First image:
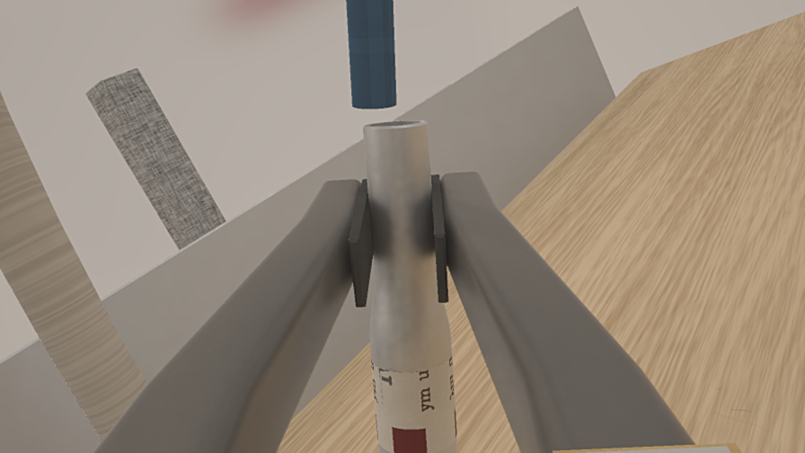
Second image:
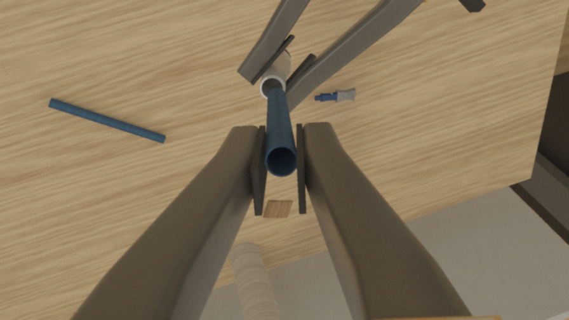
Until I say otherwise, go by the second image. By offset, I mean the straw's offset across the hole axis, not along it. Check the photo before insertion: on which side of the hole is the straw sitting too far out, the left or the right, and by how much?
The right, 3 mm
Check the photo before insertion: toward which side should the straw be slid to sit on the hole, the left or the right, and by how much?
The left, 3 mm
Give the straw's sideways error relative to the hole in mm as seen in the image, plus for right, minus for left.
+3 mm
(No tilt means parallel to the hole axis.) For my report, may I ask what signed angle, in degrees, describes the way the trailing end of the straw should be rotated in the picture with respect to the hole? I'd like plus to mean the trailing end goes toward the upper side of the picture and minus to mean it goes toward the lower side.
-6°
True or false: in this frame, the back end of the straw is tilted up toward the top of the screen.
True
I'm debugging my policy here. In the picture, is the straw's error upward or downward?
Downward
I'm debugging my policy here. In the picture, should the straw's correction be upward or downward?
Upward
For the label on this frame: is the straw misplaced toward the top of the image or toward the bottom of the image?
Bottom
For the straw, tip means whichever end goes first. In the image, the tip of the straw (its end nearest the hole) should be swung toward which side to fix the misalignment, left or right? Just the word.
right
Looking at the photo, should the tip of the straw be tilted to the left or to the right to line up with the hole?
To the right.
